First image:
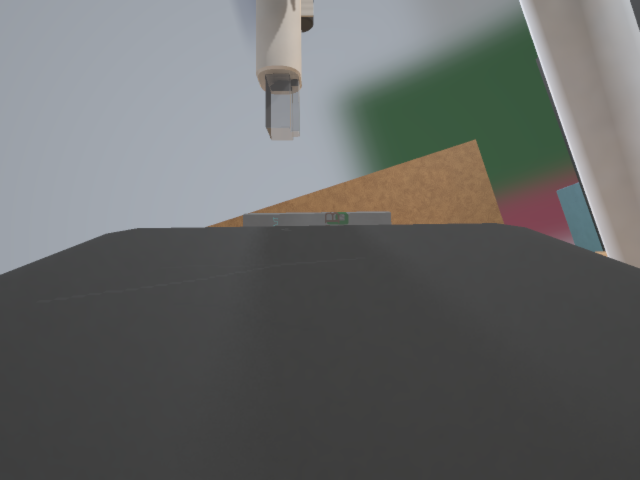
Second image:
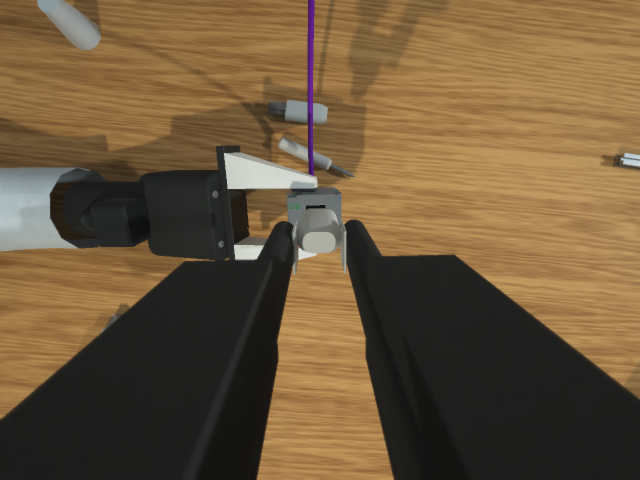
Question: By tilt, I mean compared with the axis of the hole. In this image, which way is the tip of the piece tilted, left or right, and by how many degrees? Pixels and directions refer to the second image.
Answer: Right, 3 degrees

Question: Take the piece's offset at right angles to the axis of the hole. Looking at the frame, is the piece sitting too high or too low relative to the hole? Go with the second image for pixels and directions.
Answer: Too high

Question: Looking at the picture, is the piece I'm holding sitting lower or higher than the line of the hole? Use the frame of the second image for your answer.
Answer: higher

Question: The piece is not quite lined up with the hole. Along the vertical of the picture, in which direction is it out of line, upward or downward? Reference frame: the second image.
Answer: Upward
